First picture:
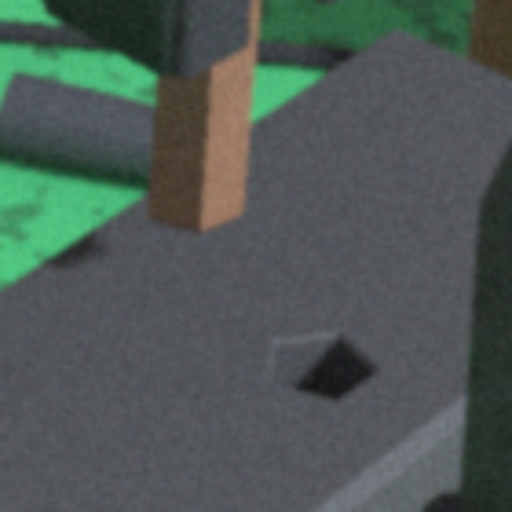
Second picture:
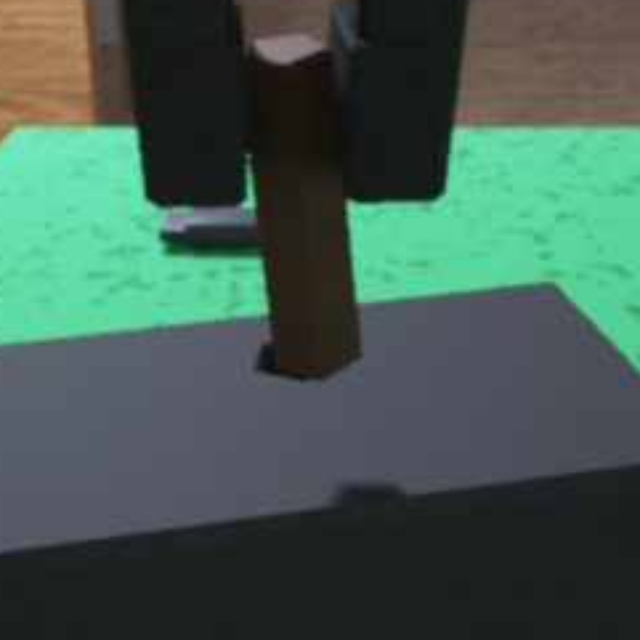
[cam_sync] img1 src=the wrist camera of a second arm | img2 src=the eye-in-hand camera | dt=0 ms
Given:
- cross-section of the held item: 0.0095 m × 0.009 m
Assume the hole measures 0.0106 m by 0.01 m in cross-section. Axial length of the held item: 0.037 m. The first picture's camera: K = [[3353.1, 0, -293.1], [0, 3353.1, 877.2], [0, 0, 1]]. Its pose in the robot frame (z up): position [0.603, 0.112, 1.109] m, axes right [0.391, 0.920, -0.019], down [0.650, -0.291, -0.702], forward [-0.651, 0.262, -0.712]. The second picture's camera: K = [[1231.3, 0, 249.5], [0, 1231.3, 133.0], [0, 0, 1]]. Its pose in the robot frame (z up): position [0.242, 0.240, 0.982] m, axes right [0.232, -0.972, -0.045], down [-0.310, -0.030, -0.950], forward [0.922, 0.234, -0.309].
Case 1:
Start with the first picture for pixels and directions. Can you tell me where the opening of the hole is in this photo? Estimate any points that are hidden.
(319, 364)
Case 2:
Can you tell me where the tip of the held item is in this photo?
(192, 214)
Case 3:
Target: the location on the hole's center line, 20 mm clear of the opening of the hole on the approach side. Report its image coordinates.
(342, 194)
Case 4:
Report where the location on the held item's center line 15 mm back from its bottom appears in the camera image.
(202, 74)
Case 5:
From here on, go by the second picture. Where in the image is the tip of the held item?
(317, 359)
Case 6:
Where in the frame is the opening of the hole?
(295, 358)
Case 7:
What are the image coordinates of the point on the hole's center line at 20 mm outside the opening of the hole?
(290, 210)
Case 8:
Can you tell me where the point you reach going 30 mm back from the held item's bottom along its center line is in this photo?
(290, 109)
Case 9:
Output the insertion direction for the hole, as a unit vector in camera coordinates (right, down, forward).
[0.04, 0.95, 0.31]
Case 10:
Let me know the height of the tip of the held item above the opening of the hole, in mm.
9.2 mm
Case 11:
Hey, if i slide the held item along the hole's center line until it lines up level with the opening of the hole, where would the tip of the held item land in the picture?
(320, 432)
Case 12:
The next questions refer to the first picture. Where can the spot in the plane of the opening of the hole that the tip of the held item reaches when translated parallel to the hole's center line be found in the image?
(184, 290)
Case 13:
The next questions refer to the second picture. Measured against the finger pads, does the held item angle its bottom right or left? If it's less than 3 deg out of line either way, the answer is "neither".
Right
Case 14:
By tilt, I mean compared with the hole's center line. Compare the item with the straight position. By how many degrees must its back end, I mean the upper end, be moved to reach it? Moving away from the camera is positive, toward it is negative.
+6°
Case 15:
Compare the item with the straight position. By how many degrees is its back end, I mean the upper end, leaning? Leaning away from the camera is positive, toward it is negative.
-6°
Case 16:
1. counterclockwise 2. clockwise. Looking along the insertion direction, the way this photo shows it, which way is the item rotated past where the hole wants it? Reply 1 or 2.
2
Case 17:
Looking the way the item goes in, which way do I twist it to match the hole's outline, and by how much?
Counterclockwise, 7°
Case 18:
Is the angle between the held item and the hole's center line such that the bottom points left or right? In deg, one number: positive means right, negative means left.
4
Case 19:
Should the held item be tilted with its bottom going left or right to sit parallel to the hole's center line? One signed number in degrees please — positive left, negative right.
4
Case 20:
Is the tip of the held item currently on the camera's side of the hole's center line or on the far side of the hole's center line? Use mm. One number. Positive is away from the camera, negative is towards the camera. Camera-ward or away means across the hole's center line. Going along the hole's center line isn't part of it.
-17.4
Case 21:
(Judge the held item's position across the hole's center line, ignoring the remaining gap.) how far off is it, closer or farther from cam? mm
closer, 17.4 mm
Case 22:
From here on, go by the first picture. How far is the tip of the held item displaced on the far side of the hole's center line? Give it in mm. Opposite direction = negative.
10.4
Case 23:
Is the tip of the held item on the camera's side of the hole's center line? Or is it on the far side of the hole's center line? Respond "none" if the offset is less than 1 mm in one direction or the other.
Far side
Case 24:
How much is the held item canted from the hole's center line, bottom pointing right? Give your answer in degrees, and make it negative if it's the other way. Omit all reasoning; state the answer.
2
